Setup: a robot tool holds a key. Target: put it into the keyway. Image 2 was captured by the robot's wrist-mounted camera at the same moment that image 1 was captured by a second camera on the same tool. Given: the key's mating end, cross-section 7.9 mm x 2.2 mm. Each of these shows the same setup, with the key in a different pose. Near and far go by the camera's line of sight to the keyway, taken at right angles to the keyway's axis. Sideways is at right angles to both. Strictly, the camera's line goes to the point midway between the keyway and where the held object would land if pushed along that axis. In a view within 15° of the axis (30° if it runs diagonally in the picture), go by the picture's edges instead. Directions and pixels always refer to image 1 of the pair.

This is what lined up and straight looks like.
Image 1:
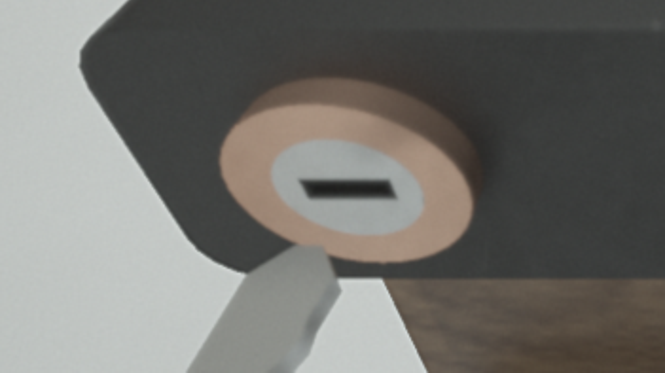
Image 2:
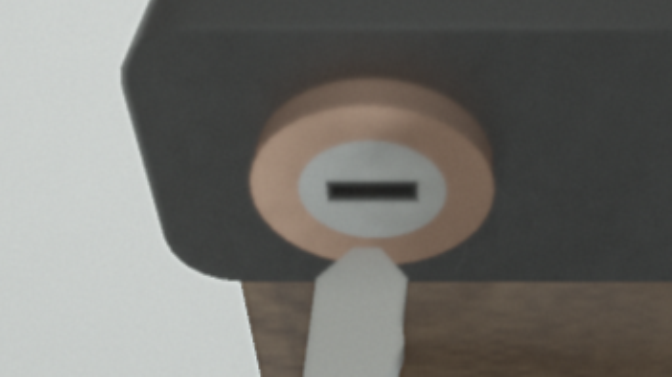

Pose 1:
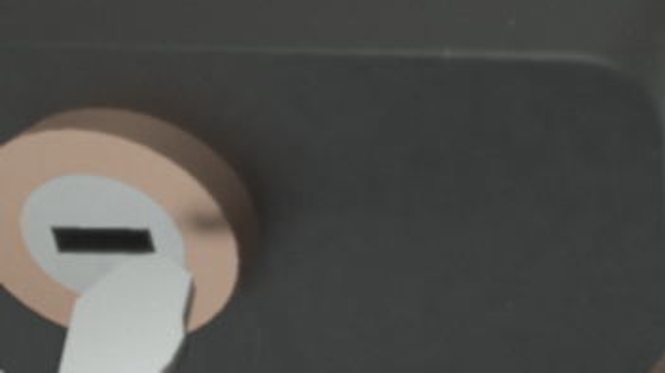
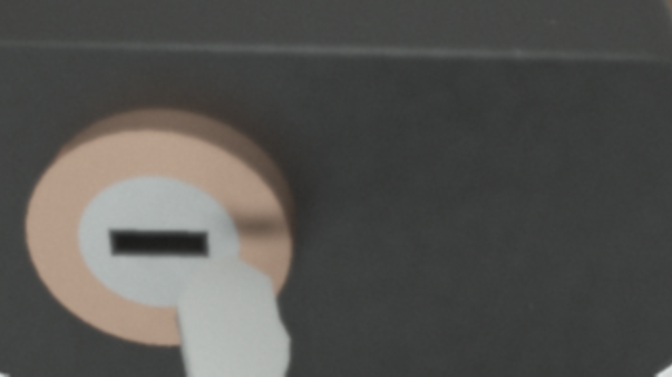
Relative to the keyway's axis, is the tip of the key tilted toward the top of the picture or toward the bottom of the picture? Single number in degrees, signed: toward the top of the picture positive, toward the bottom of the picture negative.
29.4
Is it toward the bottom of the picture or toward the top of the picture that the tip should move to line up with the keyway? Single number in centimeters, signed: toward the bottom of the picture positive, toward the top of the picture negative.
-0.38
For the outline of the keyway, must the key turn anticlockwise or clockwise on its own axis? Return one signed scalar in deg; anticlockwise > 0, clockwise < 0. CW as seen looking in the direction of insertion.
7.1

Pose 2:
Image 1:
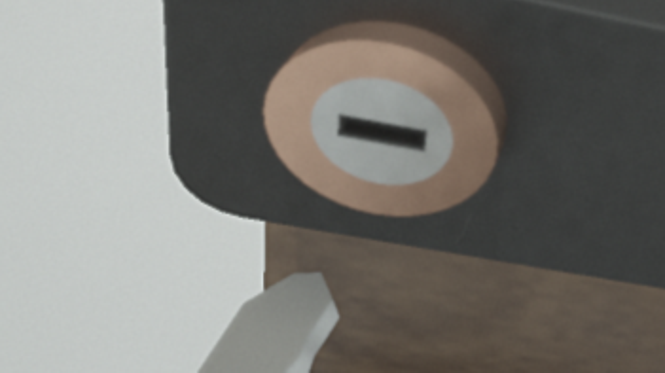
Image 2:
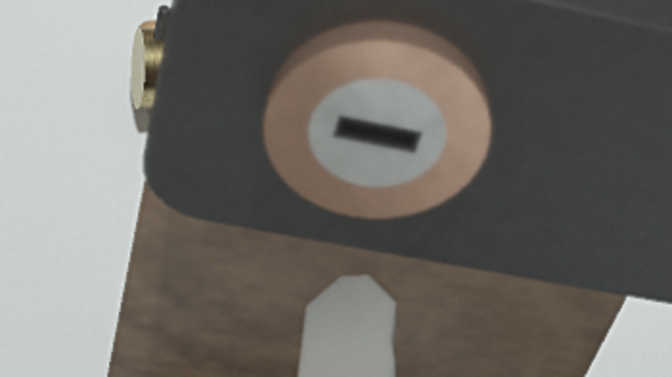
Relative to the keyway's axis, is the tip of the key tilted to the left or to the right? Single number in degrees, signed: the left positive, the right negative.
0.0
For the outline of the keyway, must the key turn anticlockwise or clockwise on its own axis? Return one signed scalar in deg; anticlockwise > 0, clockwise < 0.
-16.4

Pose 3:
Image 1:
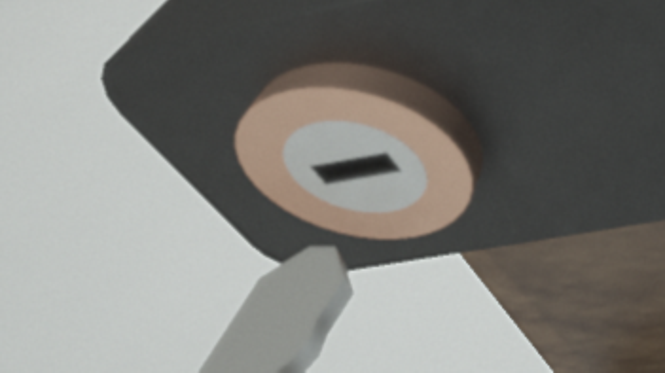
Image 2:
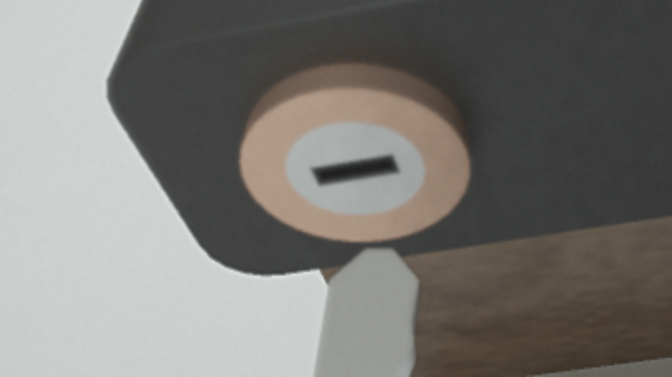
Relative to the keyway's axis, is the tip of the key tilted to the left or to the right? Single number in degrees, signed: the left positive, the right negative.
-2.1
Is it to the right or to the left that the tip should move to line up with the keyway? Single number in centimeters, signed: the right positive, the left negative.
-0.15
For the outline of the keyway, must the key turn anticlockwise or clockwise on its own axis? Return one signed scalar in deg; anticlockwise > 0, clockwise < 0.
10.4

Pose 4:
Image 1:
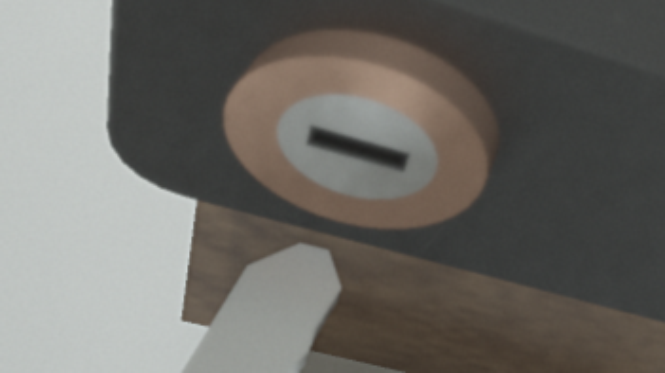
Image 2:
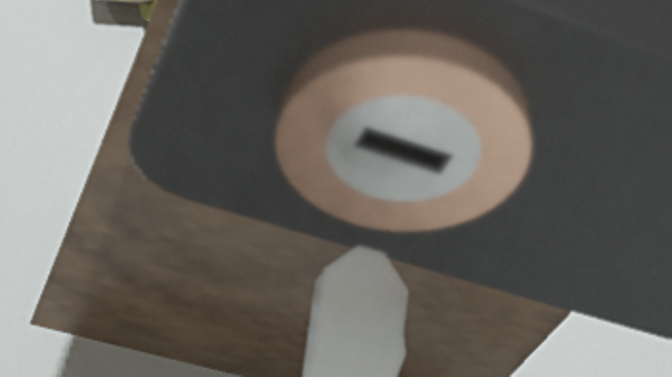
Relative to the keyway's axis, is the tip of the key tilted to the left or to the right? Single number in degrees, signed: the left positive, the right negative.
0.0
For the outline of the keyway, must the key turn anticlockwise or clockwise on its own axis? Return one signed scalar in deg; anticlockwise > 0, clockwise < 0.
-1.1

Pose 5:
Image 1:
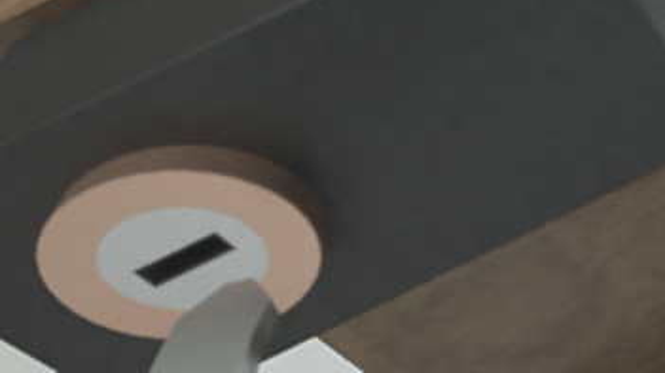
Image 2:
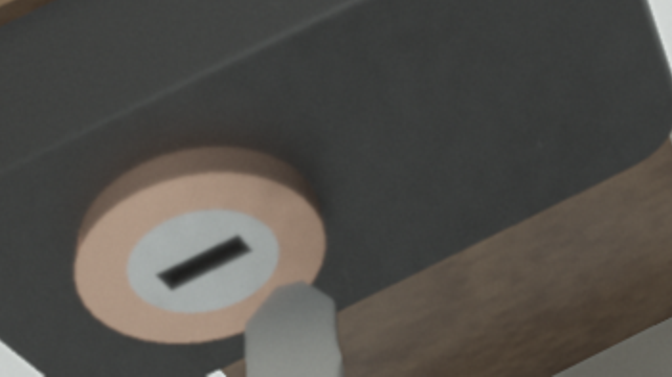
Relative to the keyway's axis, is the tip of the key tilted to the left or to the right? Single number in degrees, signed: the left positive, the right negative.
-3.0
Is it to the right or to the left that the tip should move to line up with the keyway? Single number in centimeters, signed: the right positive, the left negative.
-0.54
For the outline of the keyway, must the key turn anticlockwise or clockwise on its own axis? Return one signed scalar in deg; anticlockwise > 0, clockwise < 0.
16.7
